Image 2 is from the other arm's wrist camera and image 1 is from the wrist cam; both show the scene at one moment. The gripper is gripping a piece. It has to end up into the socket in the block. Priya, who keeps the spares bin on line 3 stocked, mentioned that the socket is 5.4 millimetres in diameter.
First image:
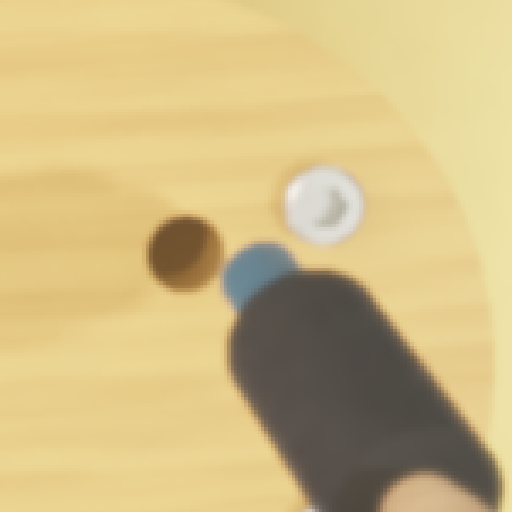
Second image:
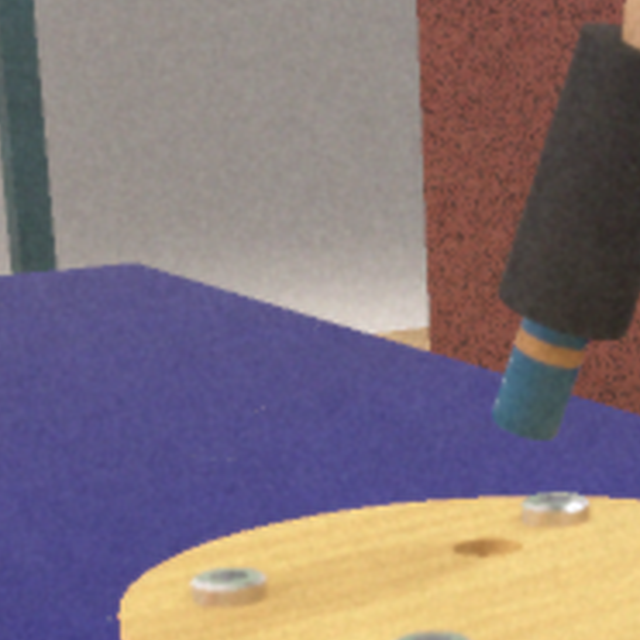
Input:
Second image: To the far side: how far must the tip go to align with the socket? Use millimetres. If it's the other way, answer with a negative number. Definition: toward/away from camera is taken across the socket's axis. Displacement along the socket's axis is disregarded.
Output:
-2.0
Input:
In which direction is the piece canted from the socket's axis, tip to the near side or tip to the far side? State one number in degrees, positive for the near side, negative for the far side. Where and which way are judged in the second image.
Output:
-9
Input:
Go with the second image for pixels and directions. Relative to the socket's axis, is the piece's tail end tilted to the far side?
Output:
no
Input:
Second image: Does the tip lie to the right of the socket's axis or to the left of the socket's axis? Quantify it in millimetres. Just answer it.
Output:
right, 3.0 mm
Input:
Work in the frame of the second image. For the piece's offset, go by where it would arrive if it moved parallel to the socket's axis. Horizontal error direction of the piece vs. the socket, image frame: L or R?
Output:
R
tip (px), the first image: [258, 274]
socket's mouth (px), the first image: [185, 254]
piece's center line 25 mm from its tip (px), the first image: [393, 471]
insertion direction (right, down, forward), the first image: [0.00, -0.24, 0.97]
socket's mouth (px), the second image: [487, 547]
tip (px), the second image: [523, 426]
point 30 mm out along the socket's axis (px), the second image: [475, 137]
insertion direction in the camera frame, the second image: [0.04, 0.95, 0.31]
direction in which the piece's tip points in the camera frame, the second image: [-0.28, 0.85, 0.45]
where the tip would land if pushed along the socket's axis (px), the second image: [526, 539]
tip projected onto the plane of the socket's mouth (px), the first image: [238, 256]
